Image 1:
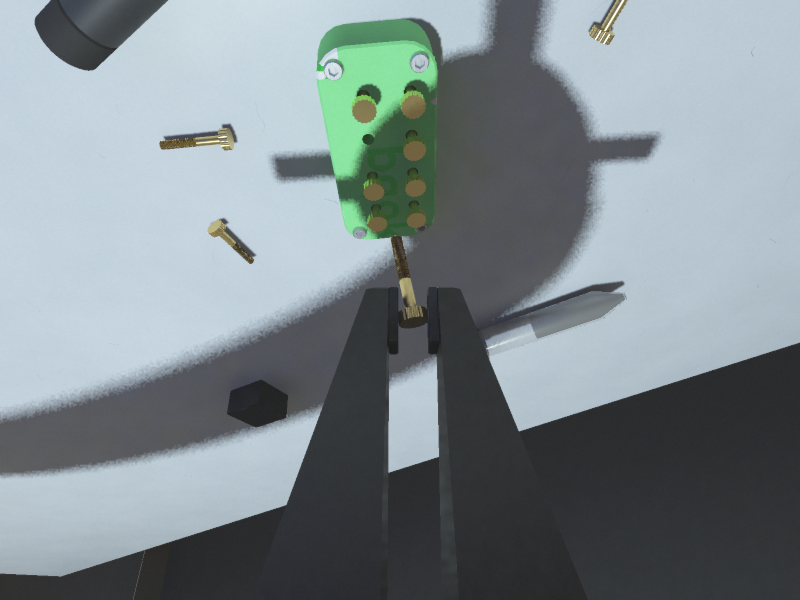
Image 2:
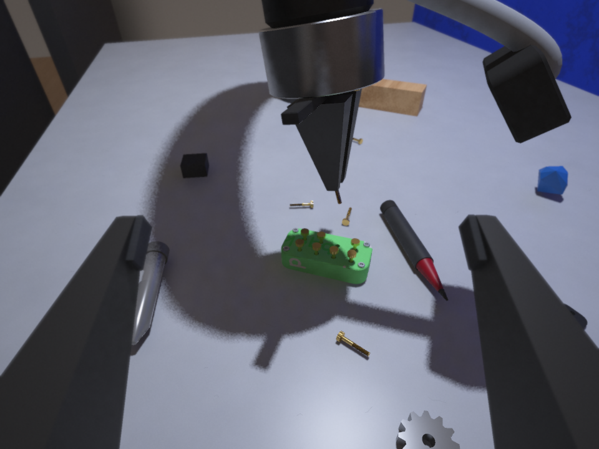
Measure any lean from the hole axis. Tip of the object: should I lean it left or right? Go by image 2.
Left.
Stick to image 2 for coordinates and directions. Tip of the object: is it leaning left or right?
Right.
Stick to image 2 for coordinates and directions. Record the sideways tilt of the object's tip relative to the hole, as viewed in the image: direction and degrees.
Right, 15°
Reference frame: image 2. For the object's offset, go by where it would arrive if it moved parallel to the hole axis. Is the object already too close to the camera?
Yes
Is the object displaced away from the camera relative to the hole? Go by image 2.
No
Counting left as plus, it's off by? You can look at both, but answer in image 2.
0.8 mm
